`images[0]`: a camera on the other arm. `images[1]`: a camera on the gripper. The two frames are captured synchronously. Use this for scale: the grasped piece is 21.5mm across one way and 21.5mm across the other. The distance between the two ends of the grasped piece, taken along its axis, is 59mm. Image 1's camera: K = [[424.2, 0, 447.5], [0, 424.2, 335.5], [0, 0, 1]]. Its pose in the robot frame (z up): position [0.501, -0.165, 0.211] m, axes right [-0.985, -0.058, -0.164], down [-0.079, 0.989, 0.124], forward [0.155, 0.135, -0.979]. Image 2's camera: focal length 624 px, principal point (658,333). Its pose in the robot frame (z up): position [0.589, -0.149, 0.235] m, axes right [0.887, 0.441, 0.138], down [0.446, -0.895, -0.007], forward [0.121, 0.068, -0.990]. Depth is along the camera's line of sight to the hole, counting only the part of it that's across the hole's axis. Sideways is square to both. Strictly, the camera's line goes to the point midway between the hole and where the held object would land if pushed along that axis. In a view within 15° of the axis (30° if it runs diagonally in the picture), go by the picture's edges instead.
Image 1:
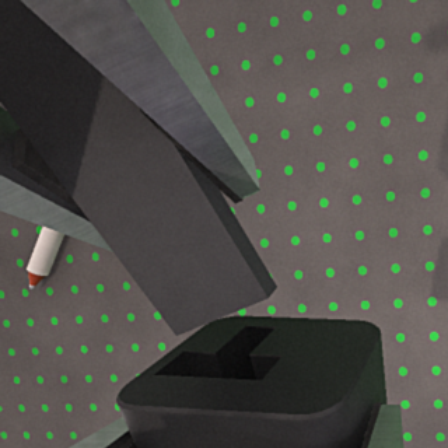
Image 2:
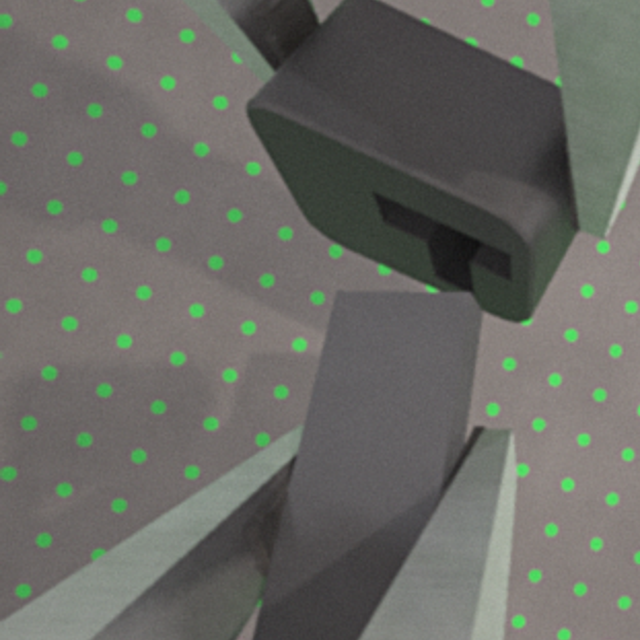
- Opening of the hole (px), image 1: (236,349)
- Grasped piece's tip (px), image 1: (239,300)
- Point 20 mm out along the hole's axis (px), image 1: (214,266)
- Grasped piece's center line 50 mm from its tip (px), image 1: (85,63)
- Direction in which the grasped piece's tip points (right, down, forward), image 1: [0.35, 0.83, 0.43]
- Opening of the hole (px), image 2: (449,258)
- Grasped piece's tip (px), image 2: (426,318)
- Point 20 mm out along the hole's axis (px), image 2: (386,356)
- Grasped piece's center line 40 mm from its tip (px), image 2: (383,560)
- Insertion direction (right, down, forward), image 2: [0.36, -0.84, 0.41]
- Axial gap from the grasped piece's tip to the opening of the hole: 9.8 mm
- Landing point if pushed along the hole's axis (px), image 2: (454,274)
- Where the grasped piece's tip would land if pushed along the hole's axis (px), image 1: (248,337)
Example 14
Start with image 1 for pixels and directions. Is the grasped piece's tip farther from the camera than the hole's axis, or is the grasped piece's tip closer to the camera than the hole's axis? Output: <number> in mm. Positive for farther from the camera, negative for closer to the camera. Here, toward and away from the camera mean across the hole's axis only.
5.2
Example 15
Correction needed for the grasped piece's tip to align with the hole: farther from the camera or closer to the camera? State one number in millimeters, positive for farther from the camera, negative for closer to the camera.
-5.2
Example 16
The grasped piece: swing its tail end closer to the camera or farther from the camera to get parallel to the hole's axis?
Closer
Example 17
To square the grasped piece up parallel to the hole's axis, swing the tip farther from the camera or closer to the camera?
Farther
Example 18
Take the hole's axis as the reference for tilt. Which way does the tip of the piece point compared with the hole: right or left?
Right
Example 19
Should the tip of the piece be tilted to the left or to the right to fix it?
The tip should be tilted to the left.
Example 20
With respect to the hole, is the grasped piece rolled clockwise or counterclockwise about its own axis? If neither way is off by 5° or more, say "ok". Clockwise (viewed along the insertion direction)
Counterclockwise
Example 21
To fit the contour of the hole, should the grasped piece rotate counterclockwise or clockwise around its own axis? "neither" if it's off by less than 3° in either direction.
Clockwise
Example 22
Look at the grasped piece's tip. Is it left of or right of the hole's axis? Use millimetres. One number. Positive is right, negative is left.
3.1
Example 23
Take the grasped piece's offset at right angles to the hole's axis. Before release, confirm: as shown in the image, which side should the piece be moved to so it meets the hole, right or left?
Left
